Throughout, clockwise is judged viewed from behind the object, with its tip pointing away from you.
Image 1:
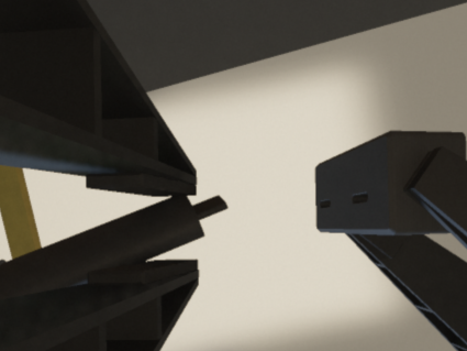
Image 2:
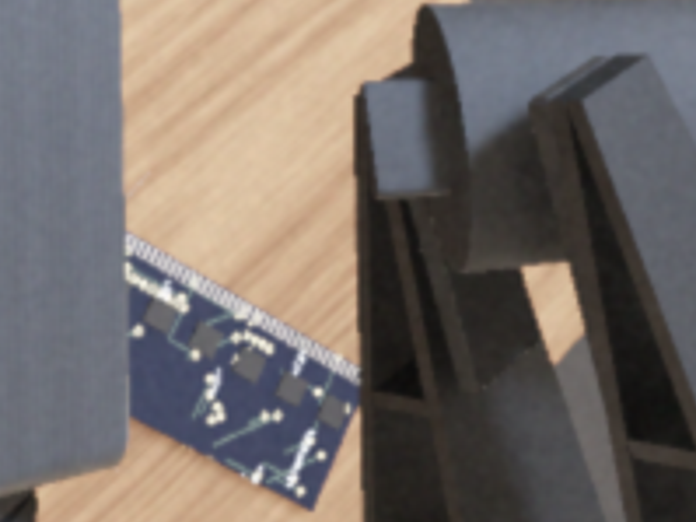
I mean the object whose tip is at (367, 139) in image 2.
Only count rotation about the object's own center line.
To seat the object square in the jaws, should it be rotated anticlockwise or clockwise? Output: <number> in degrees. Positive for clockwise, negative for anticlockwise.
-15
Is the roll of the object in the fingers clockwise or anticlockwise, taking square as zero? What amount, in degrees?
Clockwise, 15°
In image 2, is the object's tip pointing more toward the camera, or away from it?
Toward
